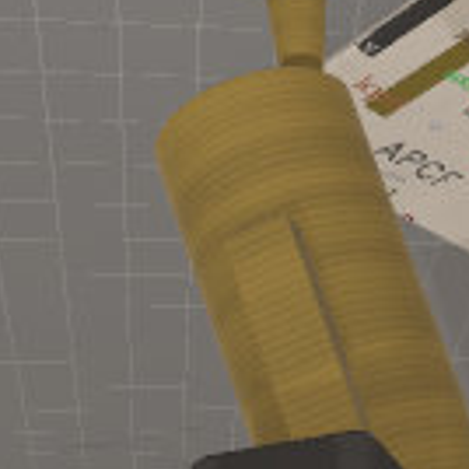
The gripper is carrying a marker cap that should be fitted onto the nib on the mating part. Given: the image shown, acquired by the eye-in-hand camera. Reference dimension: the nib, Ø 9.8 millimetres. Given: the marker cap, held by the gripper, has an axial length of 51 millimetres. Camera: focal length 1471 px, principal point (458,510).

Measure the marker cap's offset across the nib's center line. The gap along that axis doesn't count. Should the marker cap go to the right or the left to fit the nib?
It should go to the right.
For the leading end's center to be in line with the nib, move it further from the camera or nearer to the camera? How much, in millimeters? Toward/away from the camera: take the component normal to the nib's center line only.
nearer, 1.3 mm
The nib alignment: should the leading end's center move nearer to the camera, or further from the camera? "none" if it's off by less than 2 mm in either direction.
none
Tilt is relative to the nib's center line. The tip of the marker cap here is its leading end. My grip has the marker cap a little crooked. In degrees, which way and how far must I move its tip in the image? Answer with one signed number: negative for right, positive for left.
-14°
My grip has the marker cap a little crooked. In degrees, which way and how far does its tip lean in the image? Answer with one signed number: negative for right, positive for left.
14°
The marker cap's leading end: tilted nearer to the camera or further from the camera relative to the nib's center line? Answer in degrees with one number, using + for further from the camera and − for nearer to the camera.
-7
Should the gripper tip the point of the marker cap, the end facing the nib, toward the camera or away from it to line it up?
Away from it
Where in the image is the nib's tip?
(301,68)
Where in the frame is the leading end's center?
(253,126)
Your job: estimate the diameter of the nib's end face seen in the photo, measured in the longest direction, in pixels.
45 px
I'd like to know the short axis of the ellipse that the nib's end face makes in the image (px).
29 px
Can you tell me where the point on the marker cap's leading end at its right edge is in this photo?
(350,99)
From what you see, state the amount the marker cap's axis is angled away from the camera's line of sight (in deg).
61°
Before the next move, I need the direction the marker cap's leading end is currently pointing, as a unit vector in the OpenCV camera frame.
[-0.34, -0.92, 0.21]
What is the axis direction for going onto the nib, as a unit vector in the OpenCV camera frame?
[-0.10, -0.92, 0.37]
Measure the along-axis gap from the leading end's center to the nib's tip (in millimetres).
3.4 mm
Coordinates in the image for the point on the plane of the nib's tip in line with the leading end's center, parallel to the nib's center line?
(250,83)
